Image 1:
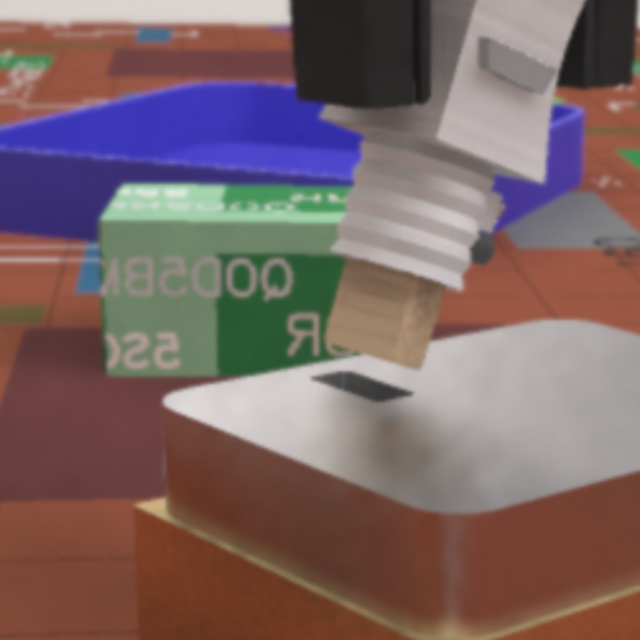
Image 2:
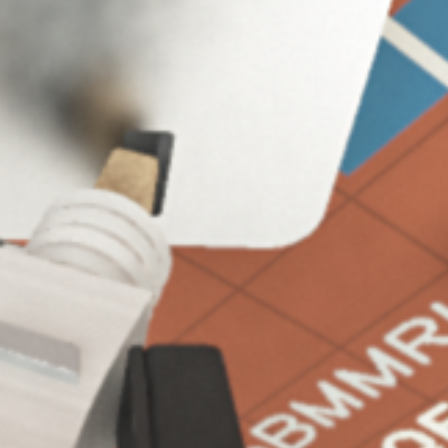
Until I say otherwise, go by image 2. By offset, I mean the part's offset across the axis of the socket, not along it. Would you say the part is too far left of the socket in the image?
Yes
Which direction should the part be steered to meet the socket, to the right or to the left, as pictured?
It should be steered to the right.
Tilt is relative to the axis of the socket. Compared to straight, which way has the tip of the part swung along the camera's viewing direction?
Away from the camera
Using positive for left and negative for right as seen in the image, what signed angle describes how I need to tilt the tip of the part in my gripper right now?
21°
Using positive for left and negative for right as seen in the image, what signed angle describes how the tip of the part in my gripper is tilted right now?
-21°
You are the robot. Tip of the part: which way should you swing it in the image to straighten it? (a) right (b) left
b
